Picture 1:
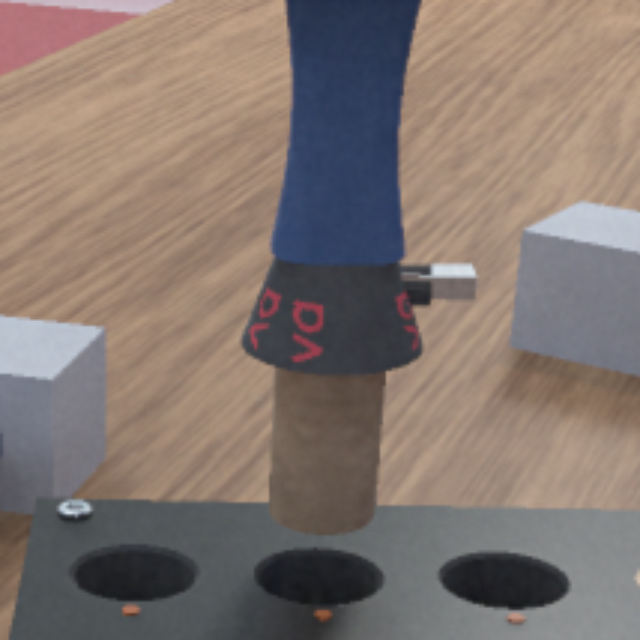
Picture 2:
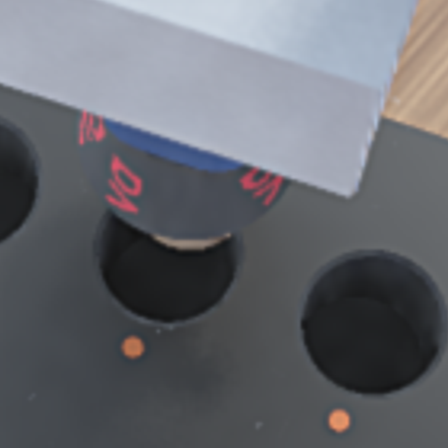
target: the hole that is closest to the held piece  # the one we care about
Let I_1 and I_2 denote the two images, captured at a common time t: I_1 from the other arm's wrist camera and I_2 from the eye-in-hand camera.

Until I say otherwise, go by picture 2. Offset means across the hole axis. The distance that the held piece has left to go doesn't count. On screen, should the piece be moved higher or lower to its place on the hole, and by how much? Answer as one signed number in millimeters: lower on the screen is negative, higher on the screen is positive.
-5.6 mm
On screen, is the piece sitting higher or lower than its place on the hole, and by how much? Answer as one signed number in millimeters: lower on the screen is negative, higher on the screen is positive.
+5.6 mm
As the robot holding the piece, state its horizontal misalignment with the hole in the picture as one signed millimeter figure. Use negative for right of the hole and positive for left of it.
-2.3 mm
